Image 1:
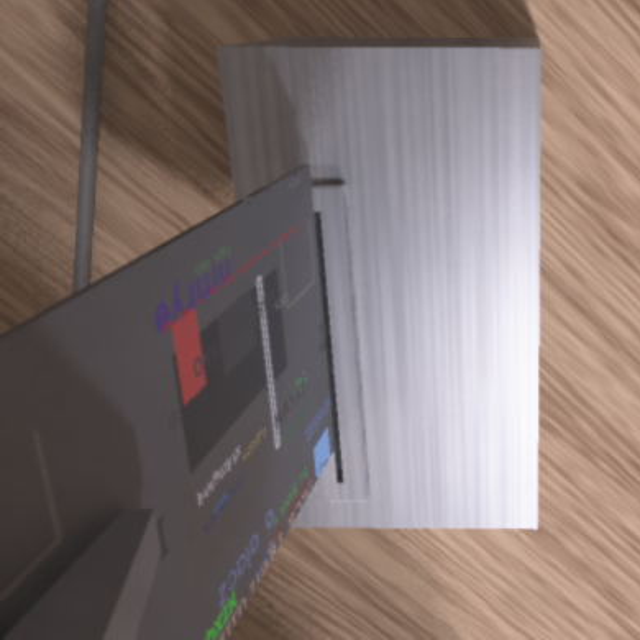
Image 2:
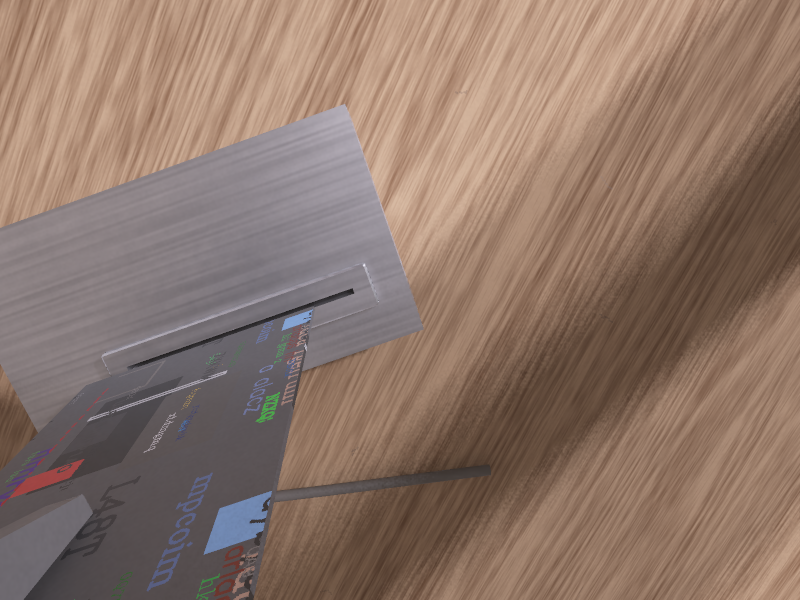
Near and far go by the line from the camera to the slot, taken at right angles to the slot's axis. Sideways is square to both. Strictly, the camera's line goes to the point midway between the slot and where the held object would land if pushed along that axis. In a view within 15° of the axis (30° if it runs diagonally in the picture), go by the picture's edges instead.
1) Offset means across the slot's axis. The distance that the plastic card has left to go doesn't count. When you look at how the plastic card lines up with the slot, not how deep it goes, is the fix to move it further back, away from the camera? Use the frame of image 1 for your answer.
Yes
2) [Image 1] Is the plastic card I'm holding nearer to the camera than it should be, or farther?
It's nearer than it should be.
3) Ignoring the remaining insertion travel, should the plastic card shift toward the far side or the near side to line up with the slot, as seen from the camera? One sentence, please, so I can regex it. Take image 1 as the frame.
It should shift toward the far side.
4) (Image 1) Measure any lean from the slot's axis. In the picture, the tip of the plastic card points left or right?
right
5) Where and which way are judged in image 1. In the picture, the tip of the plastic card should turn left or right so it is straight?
left
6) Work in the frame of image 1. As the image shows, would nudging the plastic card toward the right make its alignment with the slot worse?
No
